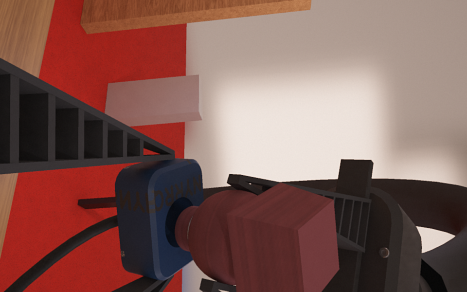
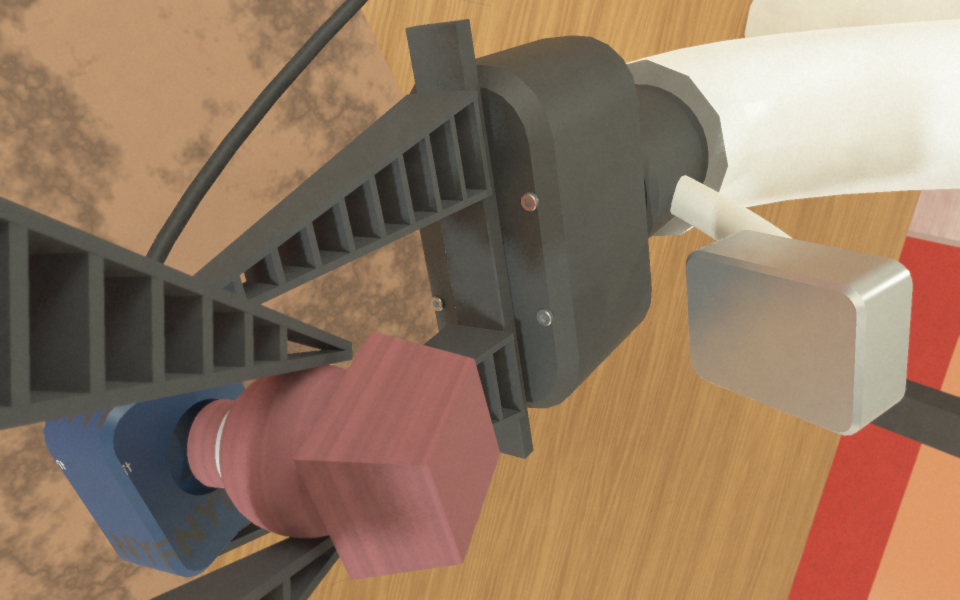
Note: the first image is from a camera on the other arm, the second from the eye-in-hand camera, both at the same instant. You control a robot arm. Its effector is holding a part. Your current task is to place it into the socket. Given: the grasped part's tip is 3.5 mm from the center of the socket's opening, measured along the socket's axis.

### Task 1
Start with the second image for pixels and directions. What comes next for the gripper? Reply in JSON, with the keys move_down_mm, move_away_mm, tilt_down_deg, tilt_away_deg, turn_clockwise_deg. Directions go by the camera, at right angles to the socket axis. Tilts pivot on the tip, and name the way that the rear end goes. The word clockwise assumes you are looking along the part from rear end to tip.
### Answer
{"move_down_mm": 0.9, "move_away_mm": 1.7, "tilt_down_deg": 4, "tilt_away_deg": -7, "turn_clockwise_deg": 0}
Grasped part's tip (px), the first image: [190, 228]
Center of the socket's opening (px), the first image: [180, 222]
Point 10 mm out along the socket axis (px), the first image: [204, 225]
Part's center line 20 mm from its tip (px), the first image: [235, 236]
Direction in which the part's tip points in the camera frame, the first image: [-0.80, 0.00, 0.60]
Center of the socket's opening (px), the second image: [207, 446]
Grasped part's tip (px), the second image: [215, 442]
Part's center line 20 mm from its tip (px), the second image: [310, 448]
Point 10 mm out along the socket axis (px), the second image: [247, 452]
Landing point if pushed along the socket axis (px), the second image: [201, 440]
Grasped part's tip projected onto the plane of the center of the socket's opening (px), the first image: [181, 226]
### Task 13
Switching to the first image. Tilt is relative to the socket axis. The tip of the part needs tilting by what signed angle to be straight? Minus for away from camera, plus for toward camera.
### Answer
+8°
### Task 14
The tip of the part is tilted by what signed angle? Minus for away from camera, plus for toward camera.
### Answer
-8°
